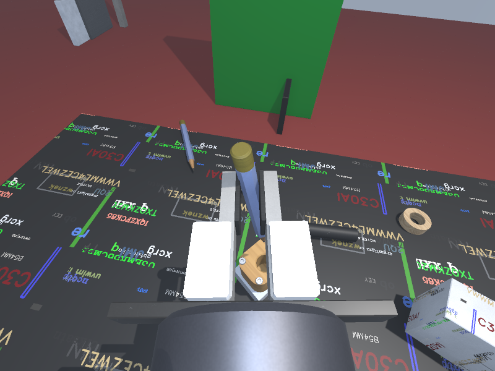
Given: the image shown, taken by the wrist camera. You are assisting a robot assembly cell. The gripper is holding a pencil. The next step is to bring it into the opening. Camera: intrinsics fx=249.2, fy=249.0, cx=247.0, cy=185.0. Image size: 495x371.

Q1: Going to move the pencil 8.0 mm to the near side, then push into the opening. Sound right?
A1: No. Swing the pencil's tail end 5 deg right and 4 deg to the far side, pivoting on its leading end. Then make that move, and slide it straight in.

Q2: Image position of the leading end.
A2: x=264, y=241

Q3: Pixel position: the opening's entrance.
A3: x=264, y=262

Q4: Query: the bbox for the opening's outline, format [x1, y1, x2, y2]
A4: [256, 254, 273, 271]

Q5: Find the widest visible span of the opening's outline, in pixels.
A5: 18 px

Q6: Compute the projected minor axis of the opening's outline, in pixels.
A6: 17 px

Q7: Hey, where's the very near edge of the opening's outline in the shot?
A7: x=264, y=271

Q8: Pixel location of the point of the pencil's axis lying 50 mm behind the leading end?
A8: x=258, y=218

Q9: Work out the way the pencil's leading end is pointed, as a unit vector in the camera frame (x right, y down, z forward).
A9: [0.14, 0.53, 0.84]

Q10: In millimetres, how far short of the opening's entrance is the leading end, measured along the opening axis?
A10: Hard to tell at this size: probably 27 to 53 mm. A closer look would help.

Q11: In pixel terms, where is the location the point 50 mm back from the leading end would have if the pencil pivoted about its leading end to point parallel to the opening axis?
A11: x=264, y=213

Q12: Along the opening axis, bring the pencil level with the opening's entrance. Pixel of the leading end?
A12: x=263, y=254
